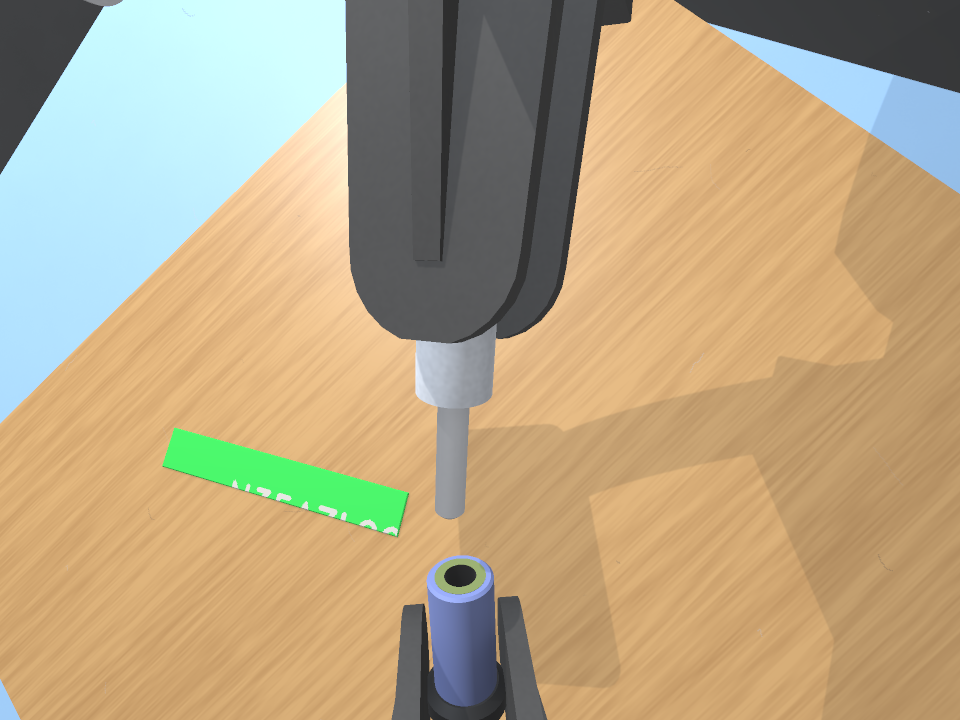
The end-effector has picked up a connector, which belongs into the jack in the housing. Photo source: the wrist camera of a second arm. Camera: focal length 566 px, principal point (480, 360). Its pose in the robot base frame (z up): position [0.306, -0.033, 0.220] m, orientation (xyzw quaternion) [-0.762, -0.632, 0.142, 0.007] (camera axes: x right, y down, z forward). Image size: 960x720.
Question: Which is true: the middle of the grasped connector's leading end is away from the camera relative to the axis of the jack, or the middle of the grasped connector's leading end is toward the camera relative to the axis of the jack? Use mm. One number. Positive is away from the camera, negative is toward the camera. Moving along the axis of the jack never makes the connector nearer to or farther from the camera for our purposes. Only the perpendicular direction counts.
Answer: 0
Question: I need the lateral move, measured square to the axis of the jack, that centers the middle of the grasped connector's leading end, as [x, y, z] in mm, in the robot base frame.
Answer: [0.3, 1.0, 0.1]
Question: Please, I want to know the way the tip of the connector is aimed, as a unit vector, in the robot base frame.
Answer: [0.80, -0.30, -0.52]
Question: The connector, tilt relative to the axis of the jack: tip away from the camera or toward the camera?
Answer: away
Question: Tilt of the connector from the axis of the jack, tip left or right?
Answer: left
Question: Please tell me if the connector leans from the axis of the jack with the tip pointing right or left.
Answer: left
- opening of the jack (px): (460, 575)
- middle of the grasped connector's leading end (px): (449, 512)
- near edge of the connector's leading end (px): (450, 519)
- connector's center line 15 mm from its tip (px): (453, 413)
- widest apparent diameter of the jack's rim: 32 px
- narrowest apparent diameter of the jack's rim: 22 px
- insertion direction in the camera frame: [0.03, 0.94, 0.34]
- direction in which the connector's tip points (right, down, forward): [-0.05, 0.93, 0.37]
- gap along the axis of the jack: 10 mm
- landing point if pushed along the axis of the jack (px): (453, 574)
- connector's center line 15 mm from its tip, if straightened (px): (443, 411)
